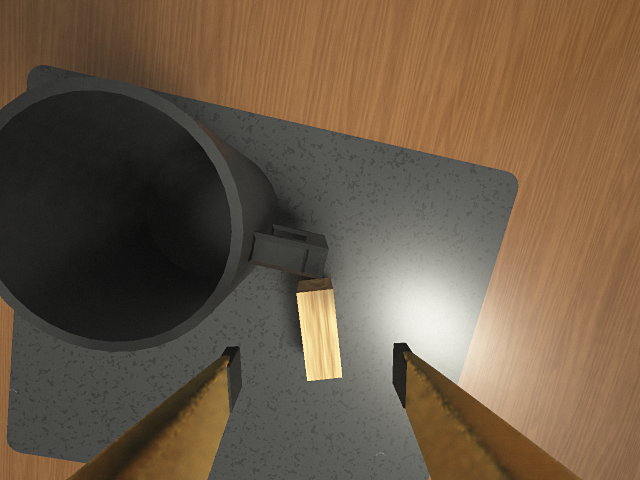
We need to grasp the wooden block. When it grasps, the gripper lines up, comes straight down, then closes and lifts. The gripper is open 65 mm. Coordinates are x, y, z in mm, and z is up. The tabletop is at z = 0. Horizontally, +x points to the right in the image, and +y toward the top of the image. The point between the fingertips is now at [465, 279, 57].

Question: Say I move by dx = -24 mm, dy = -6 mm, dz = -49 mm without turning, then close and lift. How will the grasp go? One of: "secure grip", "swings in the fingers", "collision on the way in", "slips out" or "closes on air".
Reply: collision on the way in

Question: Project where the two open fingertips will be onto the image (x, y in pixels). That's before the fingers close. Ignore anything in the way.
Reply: [225, 326] and [329, 324]

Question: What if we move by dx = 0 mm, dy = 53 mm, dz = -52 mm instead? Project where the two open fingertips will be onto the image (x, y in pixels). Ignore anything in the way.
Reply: [263, 232] and [369, 230]

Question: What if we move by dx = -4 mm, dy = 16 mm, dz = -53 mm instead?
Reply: [259, 289] and [362, 287]
